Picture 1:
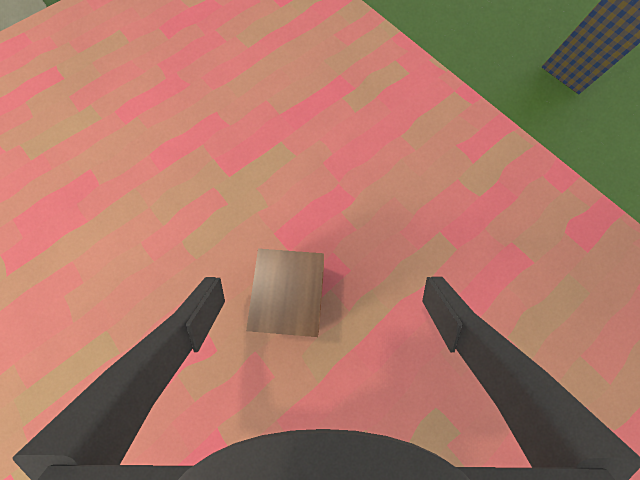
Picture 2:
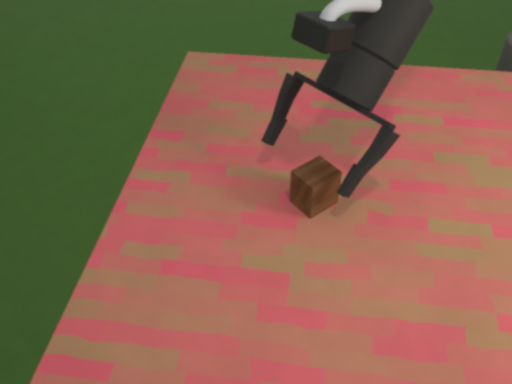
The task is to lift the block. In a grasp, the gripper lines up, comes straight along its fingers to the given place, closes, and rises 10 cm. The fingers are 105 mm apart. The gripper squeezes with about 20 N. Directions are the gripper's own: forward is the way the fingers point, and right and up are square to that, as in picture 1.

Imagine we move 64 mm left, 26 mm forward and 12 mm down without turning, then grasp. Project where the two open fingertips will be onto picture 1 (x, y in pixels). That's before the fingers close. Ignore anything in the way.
(140, 281) and (305, 280)

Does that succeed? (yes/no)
no

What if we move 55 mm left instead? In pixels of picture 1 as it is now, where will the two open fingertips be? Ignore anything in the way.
(119, 289) and (317, 289)

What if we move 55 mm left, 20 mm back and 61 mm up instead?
(22, 182) and (314, 180)
